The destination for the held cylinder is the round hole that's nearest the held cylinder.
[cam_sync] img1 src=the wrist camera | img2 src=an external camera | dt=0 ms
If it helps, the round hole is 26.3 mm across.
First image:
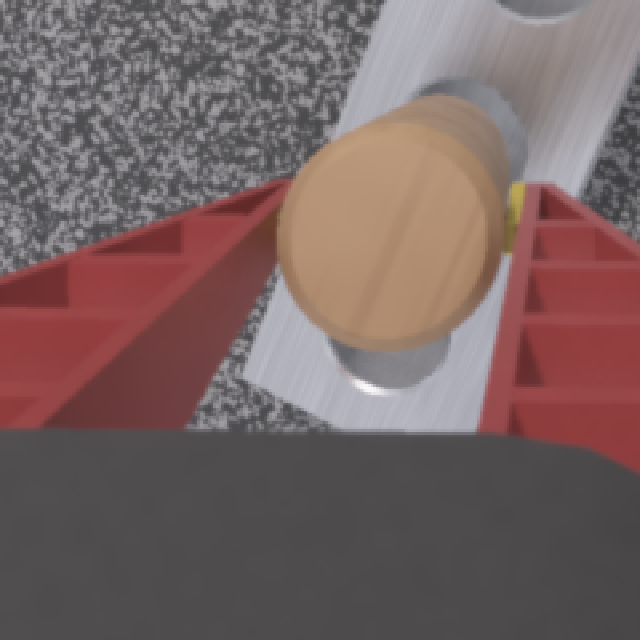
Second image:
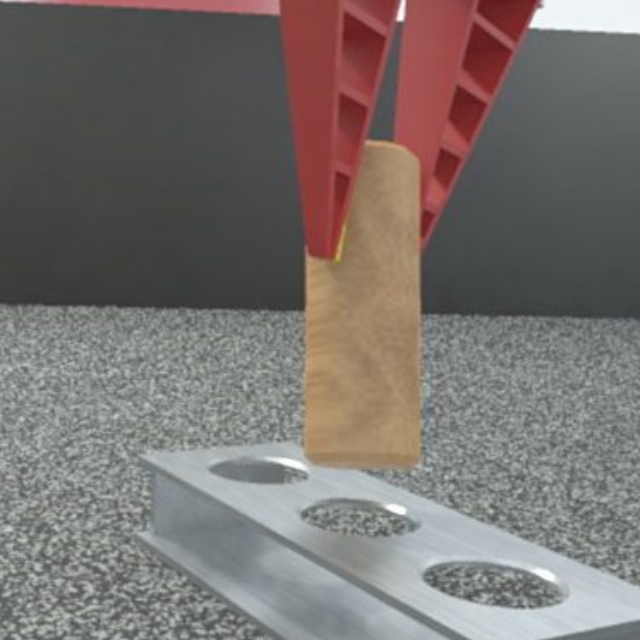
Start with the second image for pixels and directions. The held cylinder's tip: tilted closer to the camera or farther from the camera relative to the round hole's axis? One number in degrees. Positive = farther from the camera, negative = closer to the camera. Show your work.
If it were straight, the held cylinder would be seen about 76° from end-on
It's seen about 95° from end-on
Its back end leans 95 - 76 = 19° farther from the camera, so its tip points closer to the camera
Answer: -19
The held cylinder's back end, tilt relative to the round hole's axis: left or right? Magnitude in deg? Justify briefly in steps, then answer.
Tip at [361, 466]
50 mm back along its center line: [362, 252]
If it were straight, that would be at [377, 244]
The difference has a component of 14.5 px left
At about 4.5 px/mm, that's 14.5 / 4.5 = 3.2 mm
Its back end leans asin(3.2 / 50) = 4° that way, so its tip points right
Answer: 4° left
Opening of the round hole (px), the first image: [458, 146]
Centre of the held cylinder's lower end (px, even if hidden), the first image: [438, 166]
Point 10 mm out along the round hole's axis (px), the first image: [441, 163]
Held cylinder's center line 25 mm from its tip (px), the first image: [426, 183]
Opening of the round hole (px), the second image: [358, 516]
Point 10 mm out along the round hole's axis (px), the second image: [361, 473]
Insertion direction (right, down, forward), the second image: [-0.03, 0.99, 0.15]
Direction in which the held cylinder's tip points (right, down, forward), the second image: [-0.04, 0.98, -0.18]
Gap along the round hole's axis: 11.8 mm
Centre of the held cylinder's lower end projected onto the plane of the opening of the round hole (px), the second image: [357, 516]
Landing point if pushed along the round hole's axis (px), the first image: [458, 146]
